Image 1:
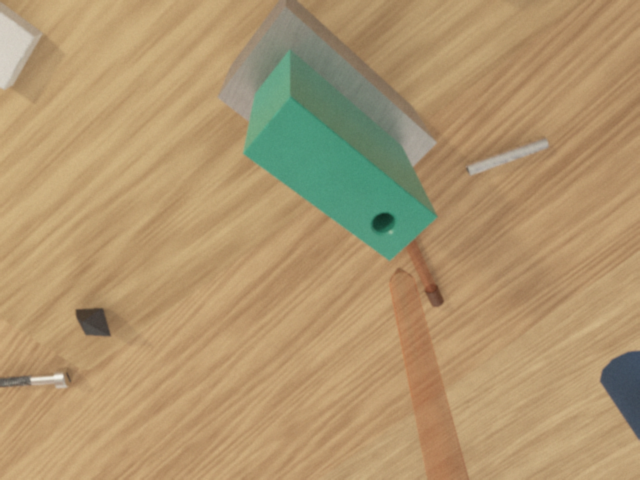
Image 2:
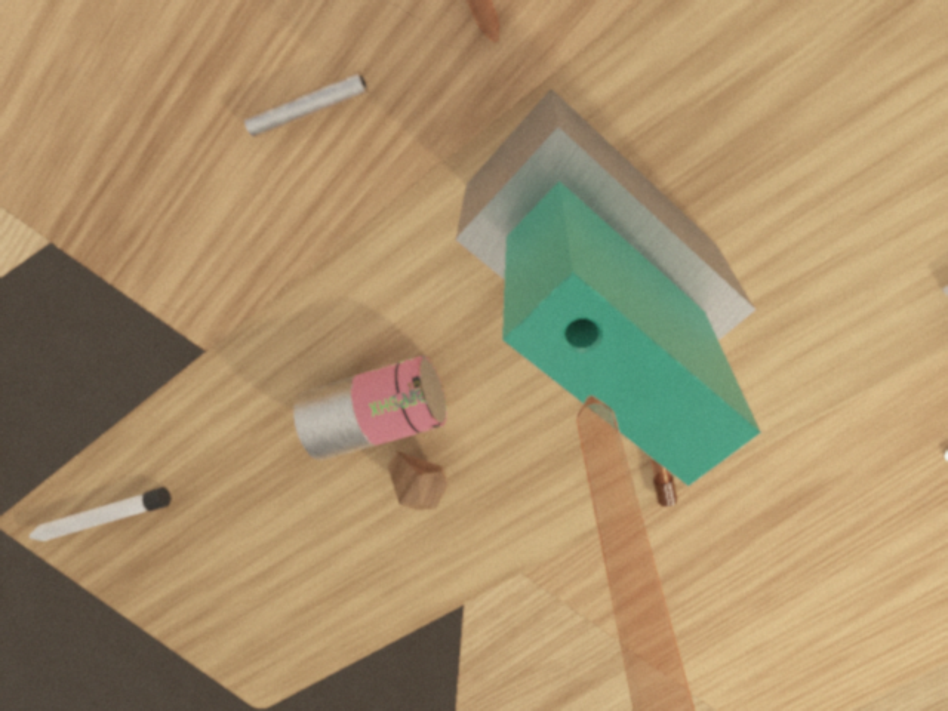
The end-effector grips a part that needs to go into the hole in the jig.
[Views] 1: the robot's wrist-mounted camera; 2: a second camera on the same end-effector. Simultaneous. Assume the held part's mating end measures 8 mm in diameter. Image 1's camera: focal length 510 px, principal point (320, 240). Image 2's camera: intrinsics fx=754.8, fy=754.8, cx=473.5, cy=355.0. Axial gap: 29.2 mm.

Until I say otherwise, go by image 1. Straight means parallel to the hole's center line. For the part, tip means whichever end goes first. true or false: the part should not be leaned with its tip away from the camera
true
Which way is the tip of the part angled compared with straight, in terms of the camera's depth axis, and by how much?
Away from the camera, 2°
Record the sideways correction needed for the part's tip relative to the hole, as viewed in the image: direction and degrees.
Left, 3°
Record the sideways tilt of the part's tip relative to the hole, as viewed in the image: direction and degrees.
Right, 3°
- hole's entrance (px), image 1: (384, 224)
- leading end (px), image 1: (399, 269)
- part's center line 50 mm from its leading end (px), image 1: (427, 389)
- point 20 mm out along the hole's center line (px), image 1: (393, 253)
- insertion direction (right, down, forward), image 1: [-0.05, -0.53, 0.85]
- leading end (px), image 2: (591, 399)
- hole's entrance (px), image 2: (582, 335)
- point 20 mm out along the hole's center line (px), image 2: (588, 377)
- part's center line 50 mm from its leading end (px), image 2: (632, 576)
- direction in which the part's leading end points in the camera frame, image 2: [0.00, -0.52, 0.86]
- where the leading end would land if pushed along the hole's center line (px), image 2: (581, 334)
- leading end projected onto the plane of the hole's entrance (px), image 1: (384, 224)
